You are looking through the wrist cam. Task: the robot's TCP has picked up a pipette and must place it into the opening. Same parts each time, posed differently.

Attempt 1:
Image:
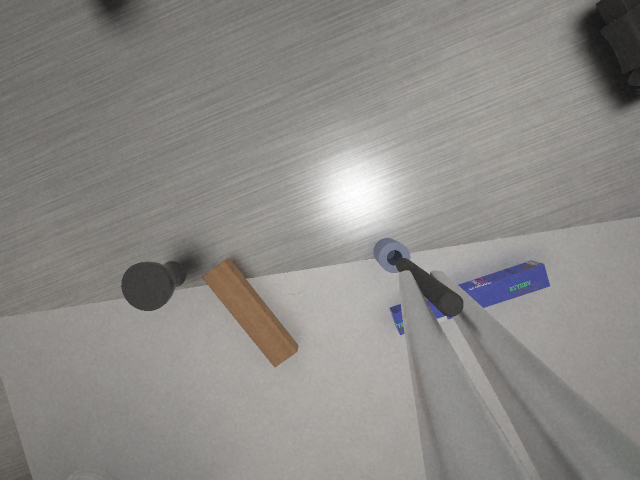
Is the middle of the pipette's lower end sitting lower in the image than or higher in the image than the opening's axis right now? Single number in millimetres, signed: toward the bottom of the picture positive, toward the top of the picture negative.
0.0
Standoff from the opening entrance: 0.6 mm

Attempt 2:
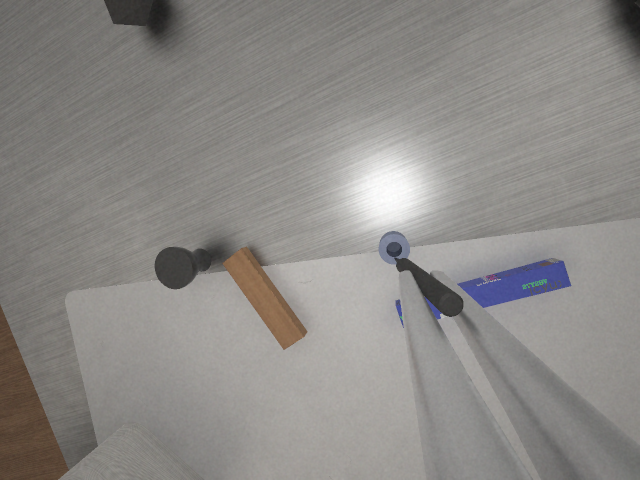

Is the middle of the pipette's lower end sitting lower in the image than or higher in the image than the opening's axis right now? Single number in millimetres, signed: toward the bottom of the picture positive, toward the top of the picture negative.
5.2

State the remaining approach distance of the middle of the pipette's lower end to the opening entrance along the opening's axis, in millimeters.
Hard to tell from nearly end-on: probably 0 to 21 mm. A look from the side would settle it.

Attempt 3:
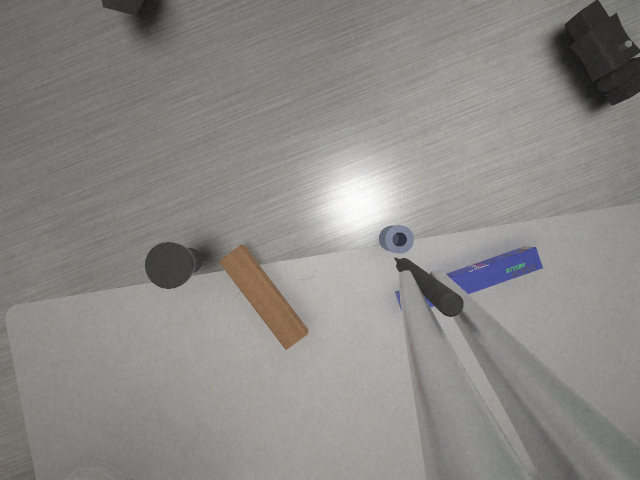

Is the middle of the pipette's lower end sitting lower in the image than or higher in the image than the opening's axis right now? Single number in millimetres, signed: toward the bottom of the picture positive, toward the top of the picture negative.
12.0

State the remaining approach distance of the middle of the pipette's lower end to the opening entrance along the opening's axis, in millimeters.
Hard to tell from nearly end-on: probably 13 to 37 mm. A look from the side would settle it.

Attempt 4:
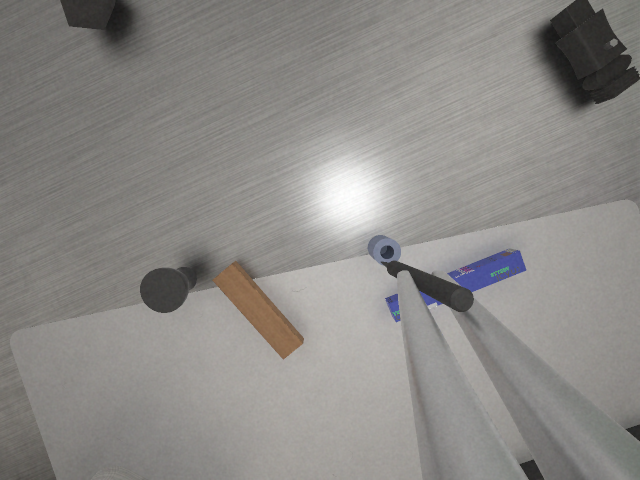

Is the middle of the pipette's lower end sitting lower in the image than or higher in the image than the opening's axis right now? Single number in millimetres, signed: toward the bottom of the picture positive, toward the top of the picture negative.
2.8

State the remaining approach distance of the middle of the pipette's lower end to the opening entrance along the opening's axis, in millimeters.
Hard to tell at this size: probably 19 to 43 mm. A closer look would settle it.

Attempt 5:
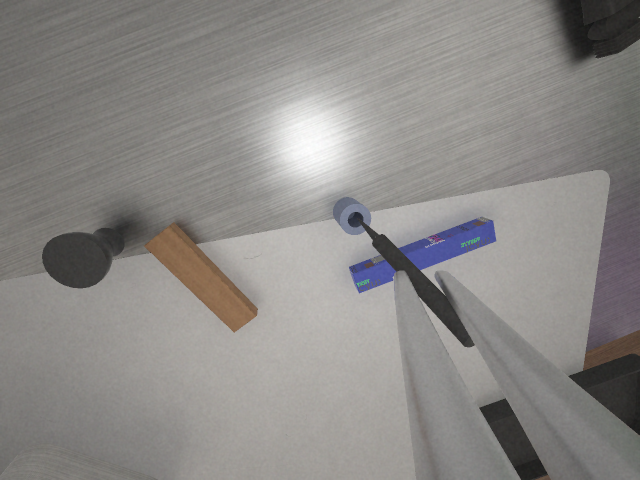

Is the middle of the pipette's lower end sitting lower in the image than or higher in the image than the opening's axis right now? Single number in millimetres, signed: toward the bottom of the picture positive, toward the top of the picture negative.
-2.6
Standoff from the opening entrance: 7.9 mm

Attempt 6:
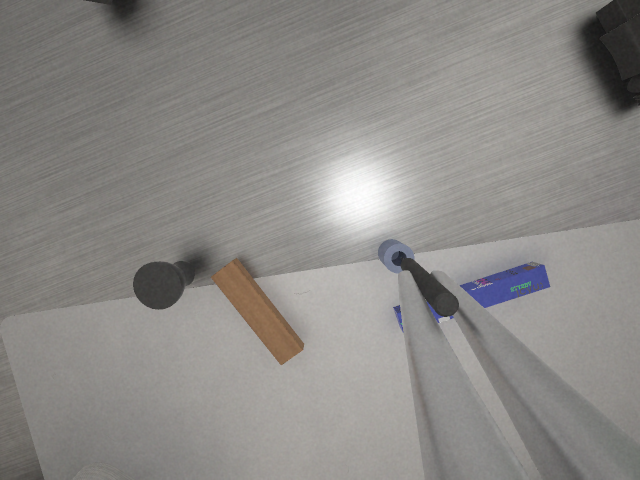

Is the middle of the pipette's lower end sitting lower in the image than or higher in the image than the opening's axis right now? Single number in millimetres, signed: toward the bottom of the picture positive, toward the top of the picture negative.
-1.7
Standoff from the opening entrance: 6.4 mm

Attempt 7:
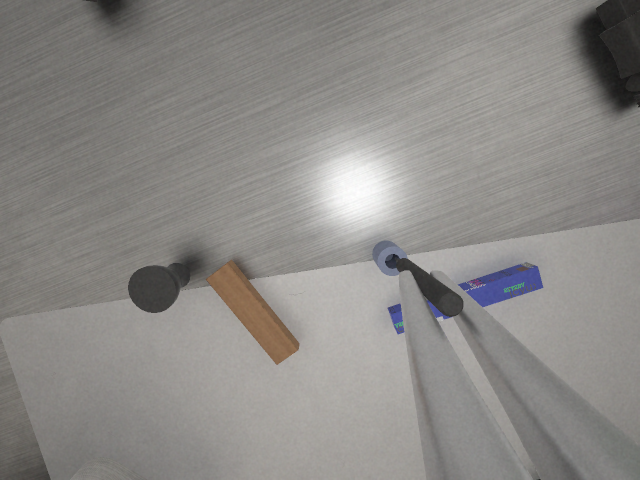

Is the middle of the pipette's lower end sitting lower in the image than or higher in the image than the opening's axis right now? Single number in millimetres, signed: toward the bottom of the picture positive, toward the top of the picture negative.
-3.8
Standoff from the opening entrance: 6.4 mm

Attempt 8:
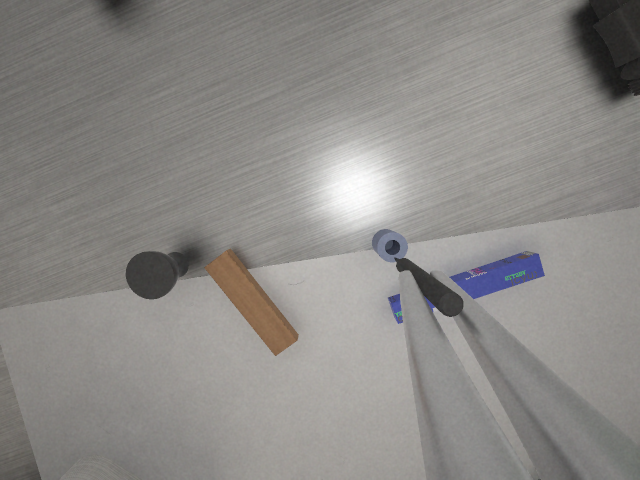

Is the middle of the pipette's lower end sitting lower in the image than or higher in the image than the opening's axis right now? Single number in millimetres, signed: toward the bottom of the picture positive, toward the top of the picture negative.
6.2

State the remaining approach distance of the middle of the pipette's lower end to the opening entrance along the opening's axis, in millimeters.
Hard to tell from nearly end-on: probably 1 to 24 mm. A look from the side would settle it.
